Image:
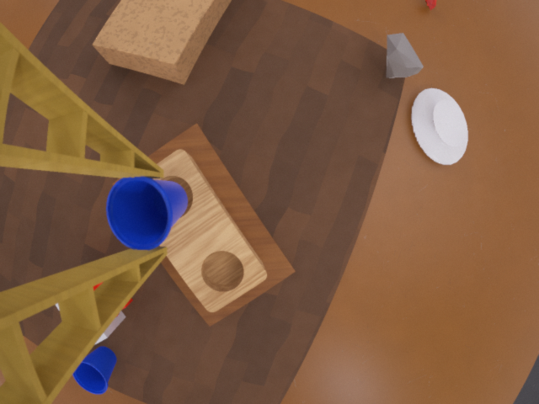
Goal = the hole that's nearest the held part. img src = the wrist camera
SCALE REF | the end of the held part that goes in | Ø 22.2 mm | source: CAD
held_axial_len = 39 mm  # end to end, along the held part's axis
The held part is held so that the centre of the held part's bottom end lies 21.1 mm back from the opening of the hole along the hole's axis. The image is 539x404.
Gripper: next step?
Tilt the held part's rear end 9 degrees to the right and 8 degrees toward the top of the picture, pivoting on its tip. Shift the held part 4.1 mm to the left. Then guide it straight in.
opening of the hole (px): (171,197)
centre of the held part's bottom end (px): (169,200)
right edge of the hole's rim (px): (193,197)
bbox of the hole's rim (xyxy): [151, 175, 192, 219]
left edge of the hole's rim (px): (151,197)
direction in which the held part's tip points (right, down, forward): [0.03, -0.15, 0.99]
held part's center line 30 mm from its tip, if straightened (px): (154,200)
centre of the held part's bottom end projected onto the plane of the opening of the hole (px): (177,200)
